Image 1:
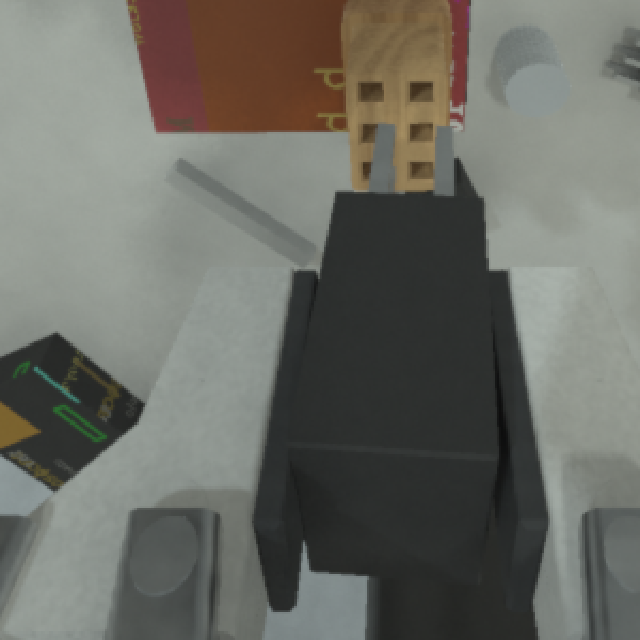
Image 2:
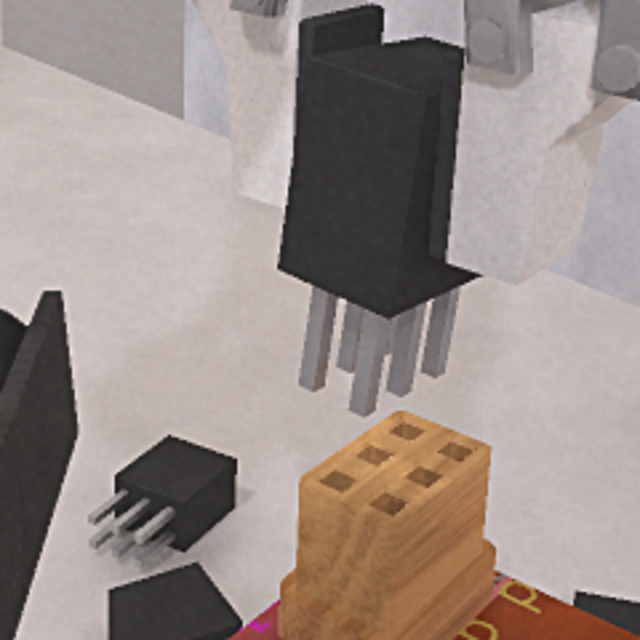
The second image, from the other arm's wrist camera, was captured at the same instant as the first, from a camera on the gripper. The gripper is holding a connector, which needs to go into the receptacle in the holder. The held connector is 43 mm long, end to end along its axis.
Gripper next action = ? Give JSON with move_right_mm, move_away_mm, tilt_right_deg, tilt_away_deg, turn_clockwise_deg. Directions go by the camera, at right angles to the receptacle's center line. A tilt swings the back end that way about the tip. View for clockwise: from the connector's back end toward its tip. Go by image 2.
{"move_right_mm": 3.9, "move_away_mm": 1.2, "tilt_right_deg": -5, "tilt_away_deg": -2, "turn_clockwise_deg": -1}
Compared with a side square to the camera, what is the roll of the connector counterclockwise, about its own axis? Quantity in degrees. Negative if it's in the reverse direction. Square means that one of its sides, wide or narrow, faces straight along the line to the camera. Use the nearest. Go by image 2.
-32
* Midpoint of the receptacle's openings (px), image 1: (397, 134)
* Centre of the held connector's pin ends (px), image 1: (415, 173)
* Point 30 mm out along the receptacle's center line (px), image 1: (396, 286)
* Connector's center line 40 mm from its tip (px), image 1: (395, 489)
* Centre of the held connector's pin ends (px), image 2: (373, 379)
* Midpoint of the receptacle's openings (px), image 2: (398, 463)
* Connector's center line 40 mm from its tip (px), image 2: (422, 83)
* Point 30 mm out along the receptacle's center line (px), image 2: (411, 256)
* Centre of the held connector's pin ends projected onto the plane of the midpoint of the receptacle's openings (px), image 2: (368, 465)
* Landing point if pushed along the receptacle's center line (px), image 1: (413, 118)
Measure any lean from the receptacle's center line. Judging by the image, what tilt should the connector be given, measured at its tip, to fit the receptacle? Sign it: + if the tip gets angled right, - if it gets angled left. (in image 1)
-4°
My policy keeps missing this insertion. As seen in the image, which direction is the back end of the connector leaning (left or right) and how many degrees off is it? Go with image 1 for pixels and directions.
Left, 4 degrees
